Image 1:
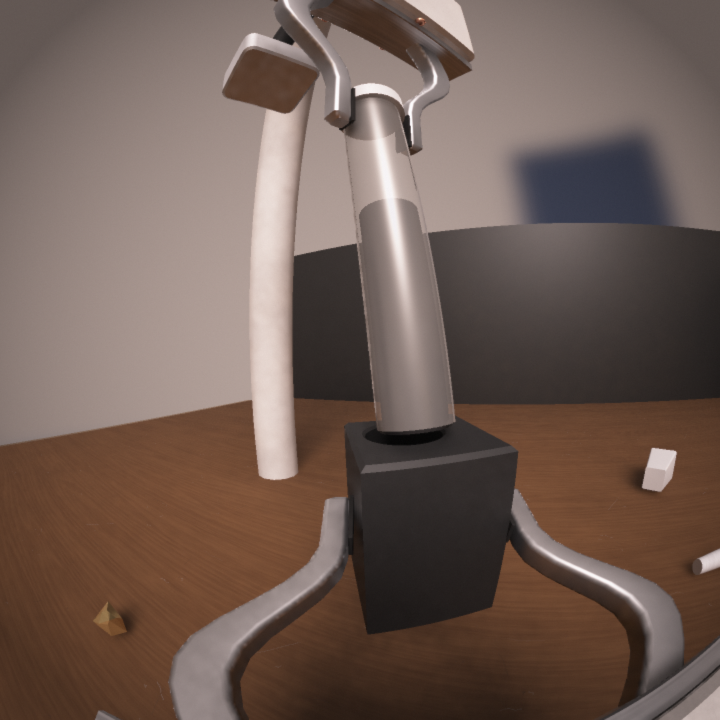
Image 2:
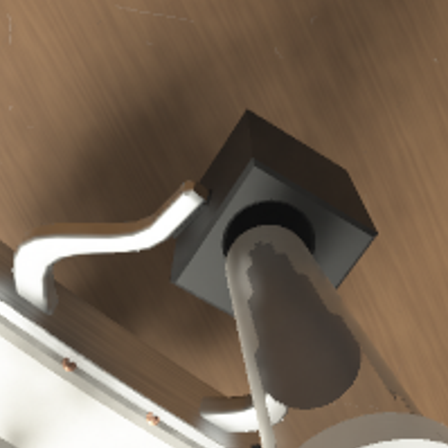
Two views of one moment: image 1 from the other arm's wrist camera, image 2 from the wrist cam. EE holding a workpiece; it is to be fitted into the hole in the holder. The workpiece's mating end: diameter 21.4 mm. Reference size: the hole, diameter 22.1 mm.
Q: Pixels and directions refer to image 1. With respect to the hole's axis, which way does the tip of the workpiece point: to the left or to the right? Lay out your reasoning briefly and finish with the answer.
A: Tip at (416, 428)
50 mm back along its center line: (394, 254)
If it were straight, that would be at (410, 243)
The difference has a component of 16.3 px to the left
At about 3.56 px/mm, that's 16.3 / 3.56 = 4.6 mm
Its rear end leans asin(4.6 / 50) = 5° that way, so its tip points to the right
Final answer: right
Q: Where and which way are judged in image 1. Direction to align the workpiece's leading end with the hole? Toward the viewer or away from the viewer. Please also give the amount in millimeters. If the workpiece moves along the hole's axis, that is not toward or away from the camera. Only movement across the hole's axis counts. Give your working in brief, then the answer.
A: Image 1: tip at (416, 428), hole at (403, 432)
Image 2: tip at (267, 265), hole at (268, 243)
Let g be the gap along the axis, d the offset away from image 1's camera, and s the offset to the right in image 1
s ≈ 3.5 mm
In image 1 it looks 0.8 mm out along the axis: 0.96 g + 0.28 d - 0.01 s = 0.8
In image 2 it looks -1.1 mm across the axis (right is positive): 0.83 d + 0.56 s = -1.1
Solving: g = 1.9 mm, d = -3.7 mm
Final answer: away, 3.7 mm
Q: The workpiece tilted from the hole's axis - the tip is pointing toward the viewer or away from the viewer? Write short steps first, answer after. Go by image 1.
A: If it were straight, the workpiece would be seen about 74° from end-on
It's seen about 83° from end-on
Its rear end leans 83 - 74 = 9° away from the viewer, so its tip points toward the viewer
Final answer: toward
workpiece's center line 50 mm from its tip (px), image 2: (296, 333)
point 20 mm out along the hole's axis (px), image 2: (273, 278)
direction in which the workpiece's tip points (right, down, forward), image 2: [-0.04, -0.09, 0.99]
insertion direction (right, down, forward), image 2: [0.02, -0.27, 0.96]
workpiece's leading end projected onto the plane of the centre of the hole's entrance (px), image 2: (267, 262)
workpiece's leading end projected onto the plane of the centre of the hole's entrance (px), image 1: (416, 435)
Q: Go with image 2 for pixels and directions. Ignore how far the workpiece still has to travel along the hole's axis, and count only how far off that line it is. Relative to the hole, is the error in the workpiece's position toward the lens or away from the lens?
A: Away from the lens
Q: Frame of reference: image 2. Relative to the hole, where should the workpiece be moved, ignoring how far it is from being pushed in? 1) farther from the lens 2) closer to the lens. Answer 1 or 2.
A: 2
